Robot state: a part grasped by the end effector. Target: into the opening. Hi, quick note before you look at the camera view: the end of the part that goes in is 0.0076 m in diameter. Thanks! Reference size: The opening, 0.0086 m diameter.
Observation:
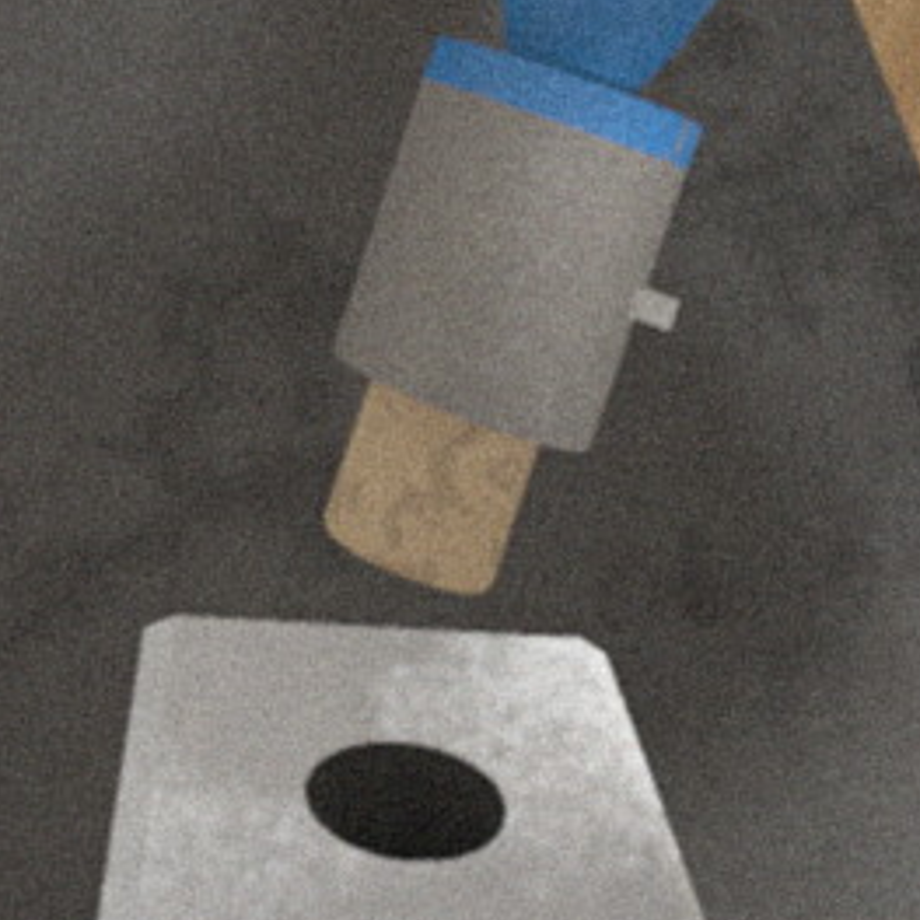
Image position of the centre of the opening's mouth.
(405, 798)

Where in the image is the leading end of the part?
(405, 554)

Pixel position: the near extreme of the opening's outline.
(401, 861)

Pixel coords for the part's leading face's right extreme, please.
(489, 587)

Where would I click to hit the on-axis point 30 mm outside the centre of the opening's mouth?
(451, 105)

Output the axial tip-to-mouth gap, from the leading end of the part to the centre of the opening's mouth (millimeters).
10

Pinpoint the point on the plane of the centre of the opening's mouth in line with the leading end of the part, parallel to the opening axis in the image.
(391, 776)

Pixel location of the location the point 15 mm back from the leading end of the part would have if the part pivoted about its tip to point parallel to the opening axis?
(428, 213)

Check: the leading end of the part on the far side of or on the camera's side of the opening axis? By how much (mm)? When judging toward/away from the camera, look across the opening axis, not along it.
2 mm to the far side

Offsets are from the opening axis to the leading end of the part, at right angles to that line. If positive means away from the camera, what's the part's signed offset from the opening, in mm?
+2 mm

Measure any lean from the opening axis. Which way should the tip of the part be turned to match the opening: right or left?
Right

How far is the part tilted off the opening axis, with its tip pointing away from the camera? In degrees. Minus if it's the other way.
-12

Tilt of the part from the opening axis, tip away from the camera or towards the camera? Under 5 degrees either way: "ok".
towards

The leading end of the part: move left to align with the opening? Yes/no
no

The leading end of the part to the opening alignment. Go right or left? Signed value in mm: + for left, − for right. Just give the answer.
-1
